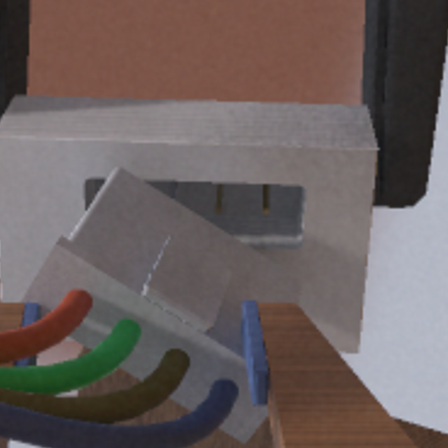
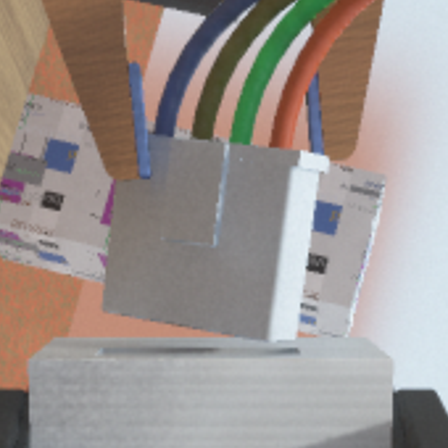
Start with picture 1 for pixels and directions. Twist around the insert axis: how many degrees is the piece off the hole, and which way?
29°, clockwise

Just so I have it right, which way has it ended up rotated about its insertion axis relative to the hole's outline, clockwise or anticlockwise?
Clockwise

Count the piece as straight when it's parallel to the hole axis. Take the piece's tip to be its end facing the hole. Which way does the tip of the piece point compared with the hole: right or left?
Right

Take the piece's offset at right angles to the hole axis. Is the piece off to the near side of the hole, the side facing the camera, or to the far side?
far

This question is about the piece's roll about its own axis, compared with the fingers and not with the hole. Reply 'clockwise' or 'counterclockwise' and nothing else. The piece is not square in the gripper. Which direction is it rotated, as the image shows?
clockwise

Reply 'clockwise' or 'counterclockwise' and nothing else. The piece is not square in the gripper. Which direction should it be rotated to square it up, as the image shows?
counterclockwise

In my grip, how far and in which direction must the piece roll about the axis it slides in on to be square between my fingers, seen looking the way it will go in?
30° counterclockwise
